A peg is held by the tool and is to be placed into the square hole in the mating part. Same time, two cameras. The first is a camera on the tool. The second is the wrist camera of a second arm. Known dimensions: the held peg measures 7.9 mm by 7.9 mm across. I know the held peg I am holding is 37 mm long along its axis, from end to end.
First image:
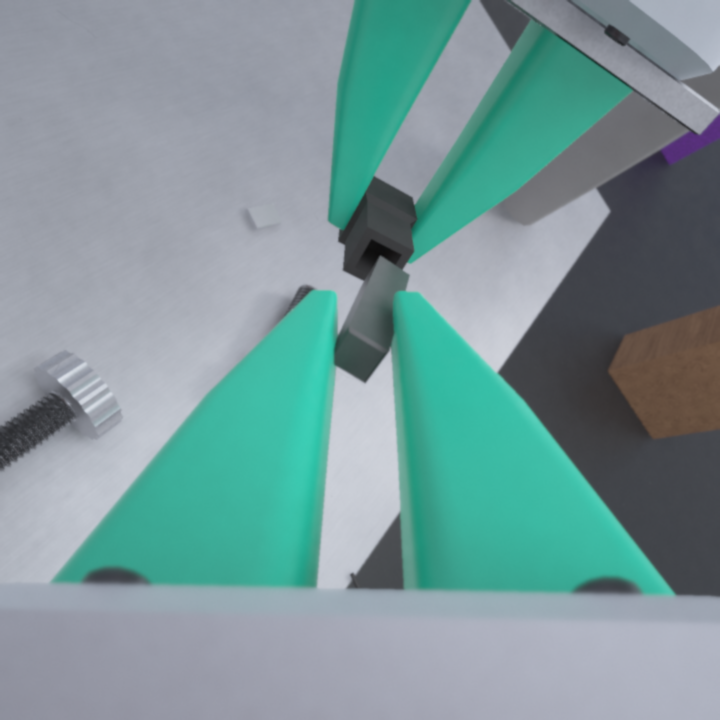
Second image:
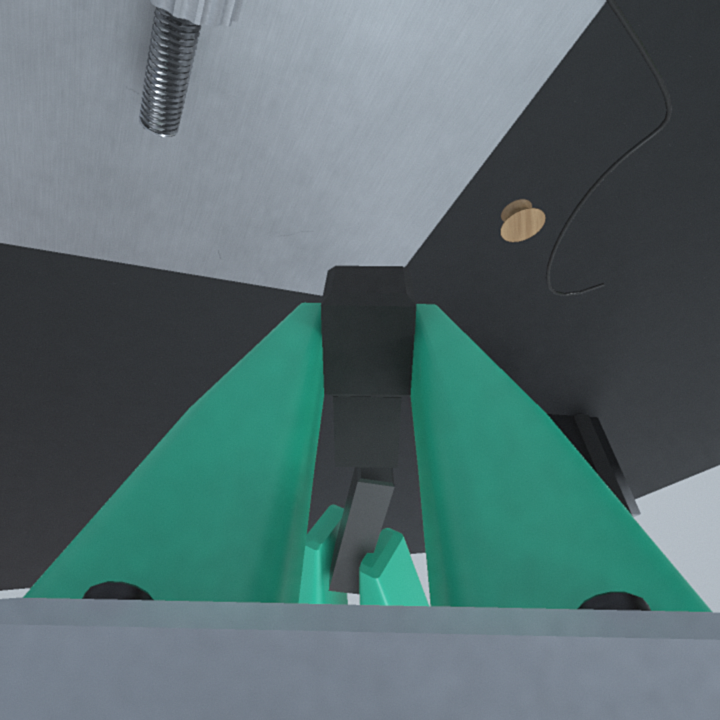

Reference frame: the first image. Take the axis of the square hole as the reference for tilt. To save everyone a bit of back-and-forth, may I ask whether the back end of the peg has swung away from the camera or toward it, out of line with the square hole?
Toward
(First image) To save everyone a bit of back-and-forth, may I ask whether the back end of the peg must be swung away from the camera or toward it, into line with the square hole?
Away
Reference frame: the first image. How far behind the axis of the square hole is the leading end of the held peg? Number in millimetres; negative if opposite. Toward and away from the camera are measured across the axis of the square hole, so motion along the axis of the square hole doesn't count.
1.3
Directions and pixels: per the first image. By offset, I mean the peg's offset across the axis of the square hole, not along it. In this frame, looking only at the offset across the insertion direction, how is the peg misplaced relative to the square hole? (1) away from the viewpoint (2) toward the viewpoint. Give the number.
1
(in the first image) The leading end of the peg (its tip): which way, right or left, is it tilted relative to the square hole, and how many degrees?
Right, 9.0°
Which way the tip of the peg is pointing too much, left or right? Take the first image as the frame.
It points too much to the right.
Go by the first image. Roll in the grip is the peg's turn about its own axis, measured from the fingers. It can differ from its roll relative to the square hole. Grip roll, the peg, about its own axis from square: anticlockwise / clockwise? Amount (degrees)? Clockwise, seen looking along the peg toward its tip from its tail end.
Clockwise, 29.9 degrees
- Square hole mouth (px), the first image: (378, 261)
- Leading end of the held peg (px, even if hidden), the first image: (386, 278)
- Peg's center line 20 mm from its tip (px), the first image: (372, 314)
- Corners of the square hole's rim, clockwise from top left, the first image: (371, 238), (402, 254), (384, 282), (354, 267)
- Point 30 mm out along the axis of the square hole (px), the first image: (380, 329)
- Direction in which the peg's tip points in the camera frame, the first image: [0.18, -0.49, 0.86]
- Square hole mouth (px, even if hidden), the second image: (366, 446)
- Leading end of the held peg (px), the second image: (376, 469)
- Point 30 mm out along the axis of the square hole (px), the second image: (365, 544)
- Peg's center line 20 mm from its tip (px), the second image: (357, 533)
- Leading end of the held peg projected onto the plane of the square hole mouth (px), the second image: (376, 446)
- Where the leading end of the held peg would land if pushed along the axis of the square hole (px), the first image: (385, 265)
